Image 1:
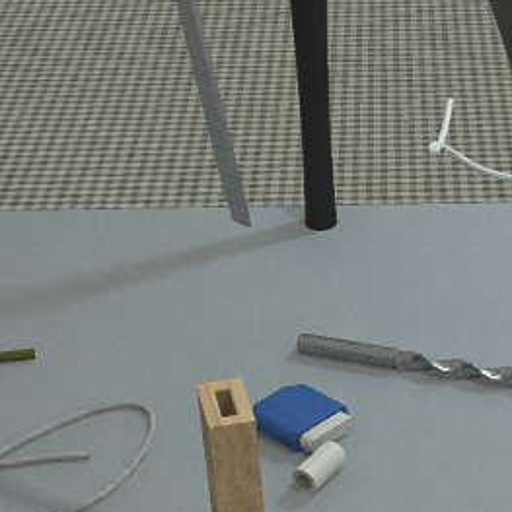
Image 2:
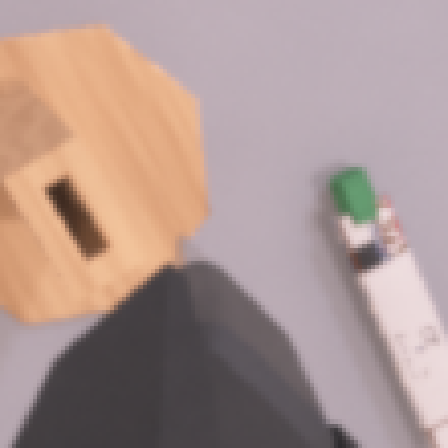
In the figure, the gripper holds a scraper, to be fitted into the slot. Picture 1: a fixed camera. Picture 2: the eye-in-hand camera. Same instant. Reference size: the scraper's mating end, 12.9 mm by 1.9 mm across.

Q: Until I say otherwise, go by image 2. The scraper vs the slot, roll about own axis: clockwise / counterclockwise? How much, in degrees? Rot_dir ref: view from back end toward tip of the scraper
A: counterclockwise, 16 degrees
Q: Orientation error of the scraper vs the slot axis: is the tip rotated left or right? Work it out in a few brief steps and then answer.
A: Tip at (210, 265)
50 mm back along its center line: (216, 305)
If it were straight, that would be at (303, 358)
The difference has a component of 83.8 px left
At about 7.93 px/mm, that's 83.8 / 7.93 = 10.6 mm
Its back end leans asin(10.6 / 50) = 12° that way, so its tip points right
Answer: right
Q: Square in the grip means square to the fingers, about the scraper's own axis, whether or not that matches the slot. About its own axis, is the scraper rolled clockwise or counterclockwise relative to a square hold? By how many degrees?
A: 0 degrees
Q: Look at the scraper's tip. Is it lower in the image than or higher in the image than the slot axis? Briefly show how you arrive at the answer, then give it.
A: Tip at (210, 265), slot at (76, 220)
Gap along the axis ≈ 66.6 mm
Pushed straight in, it lands at (127, 183)
Its miss has a component of 34.4 px up in the image
Scale that way ≈ 5.36 px/mm
Offset = 34.4 / 5.36 = 6.4 mm
Answer: higher
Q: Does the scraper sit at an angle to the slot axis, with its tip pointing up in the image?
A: no
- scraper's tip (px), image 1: (241, 223)
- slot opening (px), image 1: (225, 402)
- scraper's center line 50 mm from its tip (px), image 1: (202, 66)
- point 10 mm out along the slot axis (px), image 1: (222, 377)
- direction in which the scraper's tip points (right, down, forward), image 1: [0.18, 0.86, 0.47]
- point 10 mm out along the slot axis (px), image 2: (85, 231)
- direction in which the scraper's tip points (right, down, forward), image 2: [-0.03, -0.17, 0.98]
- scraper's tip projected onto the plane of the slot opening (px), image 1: (257, 395)
